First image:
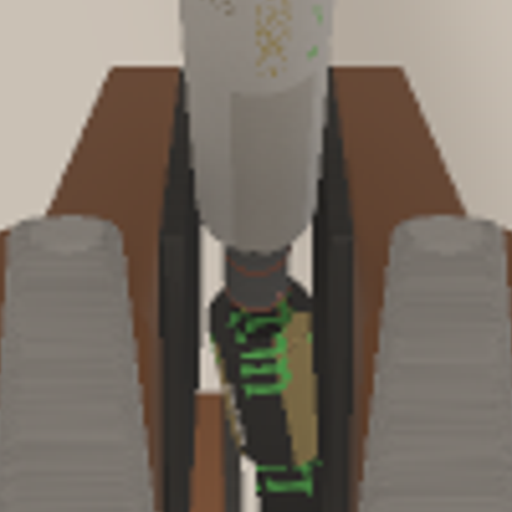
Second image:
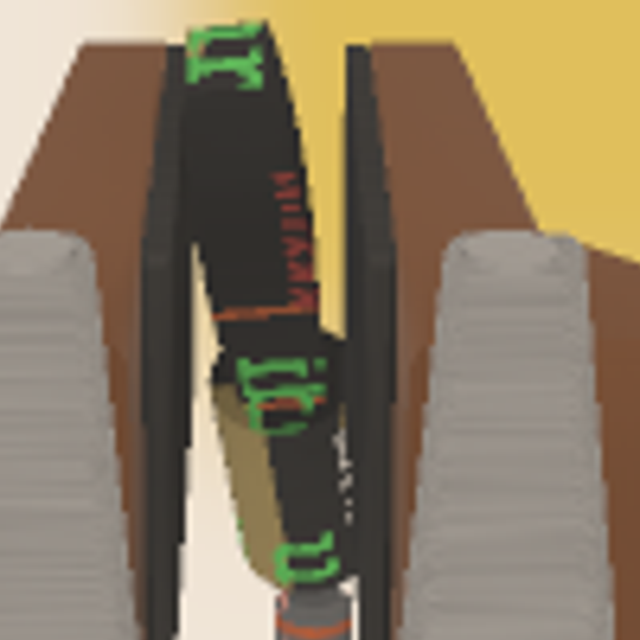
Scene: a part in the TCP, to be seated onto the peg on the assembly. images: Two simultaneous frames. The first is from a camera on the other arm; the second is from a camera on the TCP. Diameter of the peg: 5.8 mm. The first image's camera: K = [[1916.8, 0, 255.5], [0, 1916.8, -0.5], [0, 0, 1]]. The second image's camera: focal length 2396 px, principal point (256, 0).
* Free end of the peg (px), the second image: (313, 593)
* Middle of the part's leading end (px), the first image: (259, 311)
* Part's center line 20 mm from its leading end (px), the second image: (277, 349)
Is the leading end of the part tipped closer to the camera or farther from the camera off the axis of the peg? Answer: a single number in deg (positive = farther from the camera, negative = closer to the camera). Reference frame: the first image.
23
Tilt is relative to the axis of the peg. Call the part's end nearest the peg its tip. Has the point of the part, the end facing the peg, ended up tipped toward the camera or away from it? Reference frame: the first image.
Away from it
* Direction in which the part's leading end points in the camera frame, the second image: [0.12, 0.77, 0.63]
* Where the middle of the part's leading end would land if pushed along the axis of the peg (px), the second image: (309, 601)
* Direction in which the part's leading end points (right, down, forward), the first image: [-0.13, -0.74, -0.66]
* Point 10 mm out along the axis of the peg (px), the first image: (256, 314)
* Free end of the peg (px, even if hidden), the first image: (256, 283)
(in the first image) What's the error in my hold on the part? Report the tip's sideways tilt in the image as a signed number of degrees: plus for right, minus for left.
-7°
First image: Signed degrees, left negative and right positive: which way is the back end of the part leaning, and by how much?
+7°
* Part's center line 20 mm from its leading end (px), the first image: (285, 441)
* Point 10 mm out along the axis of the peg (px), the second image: (314, 468)
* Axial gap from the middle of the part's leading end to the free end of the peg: 5 mm
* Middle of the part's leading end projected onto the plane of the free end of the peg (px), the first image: (260, 296)
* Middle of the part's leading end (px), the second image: (310, 537)
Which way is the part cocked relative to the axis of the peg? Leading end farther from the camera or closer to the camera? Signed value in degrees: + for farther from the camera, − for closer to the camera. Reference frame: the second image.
24
